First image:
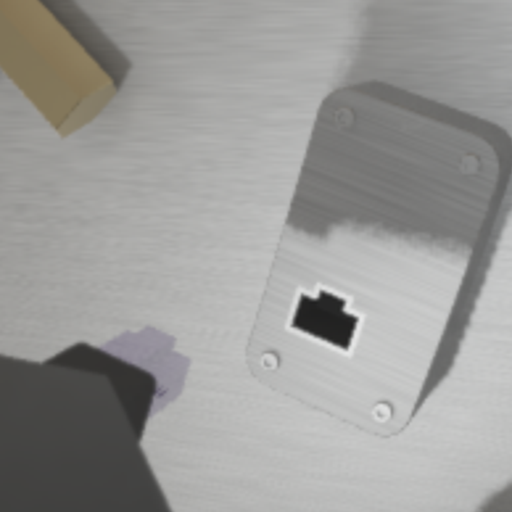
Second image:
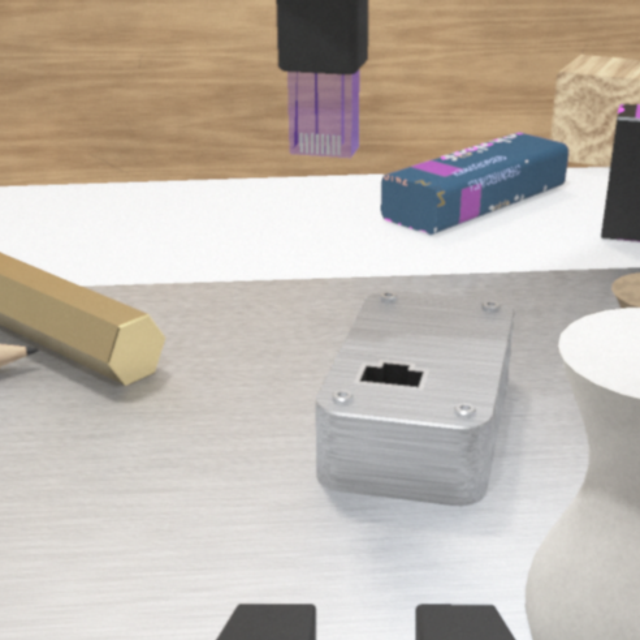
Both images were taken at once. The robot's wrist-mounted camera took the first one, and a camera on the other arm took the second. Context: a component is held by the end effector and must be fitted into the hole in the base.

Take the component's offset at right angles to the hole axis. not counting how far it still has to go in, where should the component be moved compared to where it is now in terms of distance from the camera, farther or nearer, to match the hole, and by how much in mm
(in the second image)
nearer, 3.1 mm

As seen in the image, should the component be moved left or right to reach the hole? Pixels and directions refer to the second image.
Right

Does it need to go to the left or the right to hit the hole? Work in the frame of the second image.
right

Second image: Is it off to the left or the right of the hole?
left
